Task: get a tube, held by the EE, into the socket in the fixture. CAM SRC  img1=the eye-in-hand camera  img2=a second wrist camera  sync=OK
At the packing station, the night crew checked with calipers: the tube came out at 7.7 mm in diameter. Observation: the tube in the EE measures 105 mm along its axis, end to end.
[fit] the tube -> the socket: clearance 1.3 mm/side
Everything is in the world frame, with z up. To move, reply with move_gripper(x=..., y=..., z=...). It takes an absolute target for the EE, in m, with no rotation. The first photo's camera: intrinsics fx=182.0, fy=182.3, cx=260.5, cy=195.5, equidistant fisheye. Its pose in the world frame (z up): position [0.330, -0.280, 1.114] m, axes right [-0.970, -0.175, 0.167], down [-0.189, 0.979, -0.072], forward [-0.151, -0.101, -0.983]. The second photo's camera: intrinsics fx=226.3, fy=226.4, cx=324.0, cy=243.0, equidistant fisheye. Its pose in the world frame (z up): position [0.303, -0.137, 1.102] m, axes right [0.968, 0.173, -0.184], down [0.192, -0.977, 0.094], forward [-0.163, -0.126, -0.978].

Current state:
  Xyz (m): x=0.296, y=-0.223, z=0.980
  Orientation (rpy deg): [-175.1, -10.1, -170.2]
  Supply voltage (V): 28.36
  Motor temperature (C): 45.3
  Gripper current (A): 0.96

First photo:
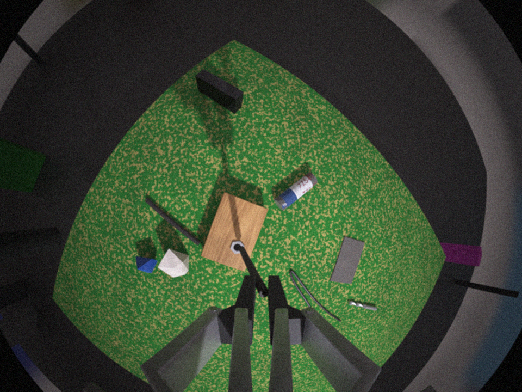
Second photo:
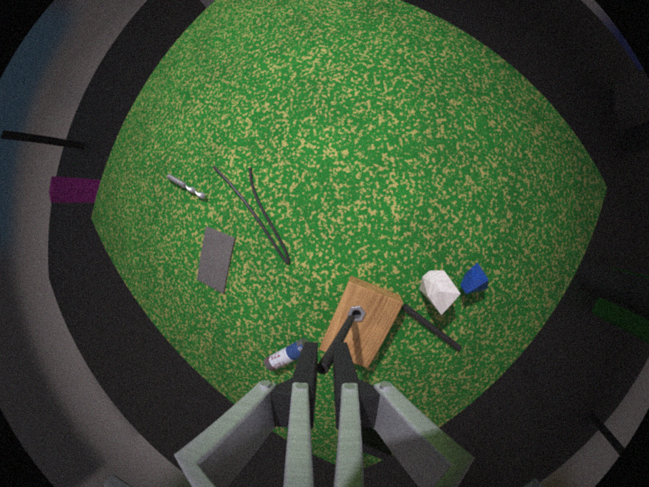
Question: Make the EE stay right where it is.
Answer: move_gripper(x=0.296, y=-0.223, z=0.980)
